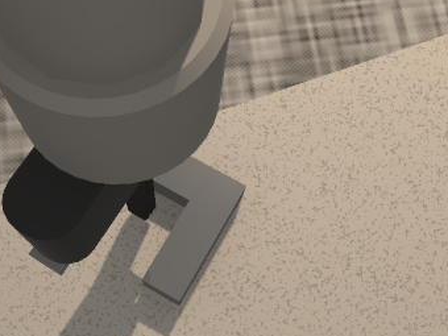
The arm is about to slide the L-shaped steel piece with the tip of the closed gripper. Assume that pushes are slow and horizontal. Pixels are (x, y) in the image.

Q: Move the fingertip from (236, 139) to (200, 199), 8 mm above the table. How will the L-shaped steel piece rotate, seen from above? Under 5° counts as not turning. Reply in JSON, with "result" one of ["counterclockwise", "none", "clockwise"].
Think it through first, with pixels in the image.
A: In the image, it goes mostly down.
The center of mass is at (189, 218).
The push's line passes through the center of mass.
Pushing down, through the center of mass, slides it with almost no turn.
Answer: {"result": "none"}
